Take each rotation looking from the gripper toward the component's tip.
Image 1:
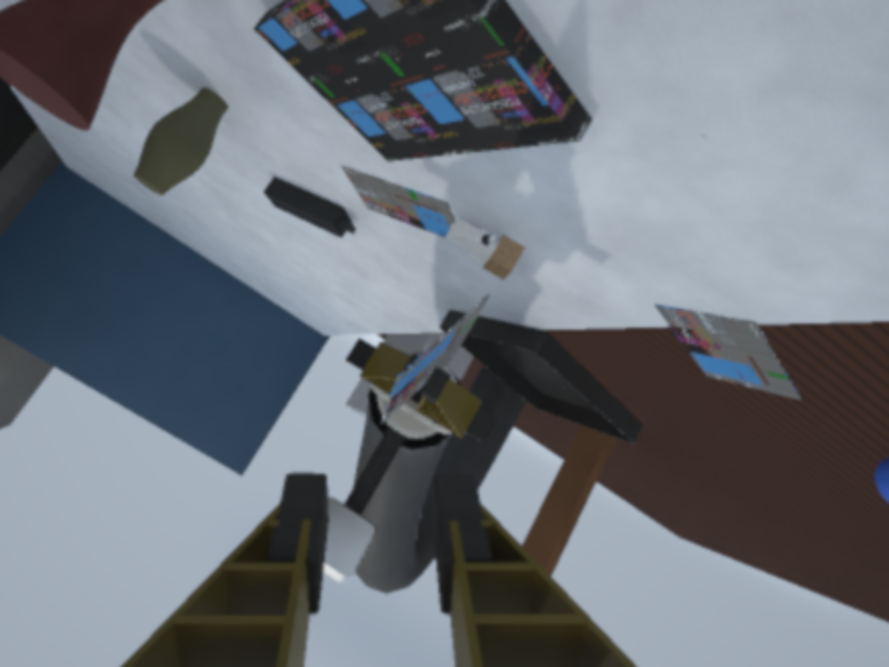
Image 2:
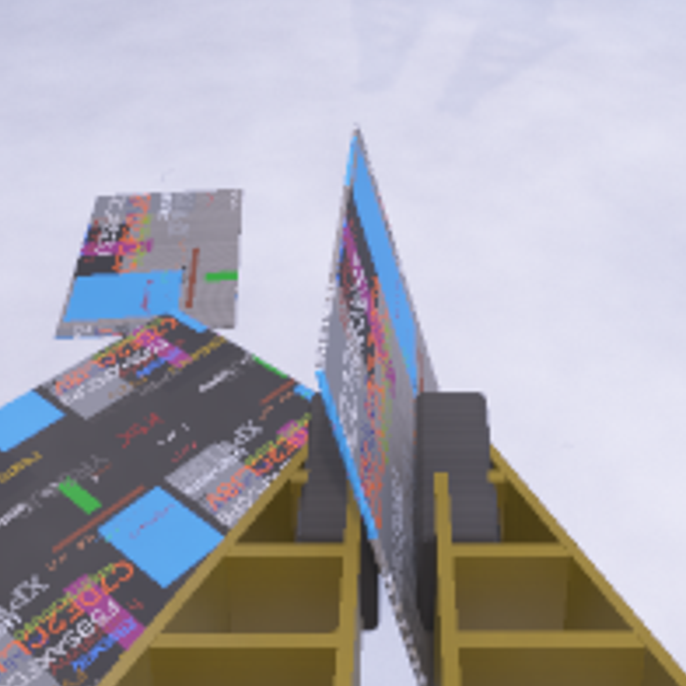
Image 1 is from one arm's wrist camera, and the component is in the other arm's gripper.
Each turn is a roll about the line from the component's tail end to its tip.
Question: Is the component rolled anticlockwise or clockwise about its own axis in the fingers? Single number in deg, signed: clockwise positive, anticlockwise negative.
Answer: -16
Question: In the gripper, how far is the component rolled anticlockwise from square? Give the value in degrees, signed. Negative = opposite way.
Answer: 16
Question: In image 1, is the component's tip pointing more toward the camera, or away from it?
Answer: toward
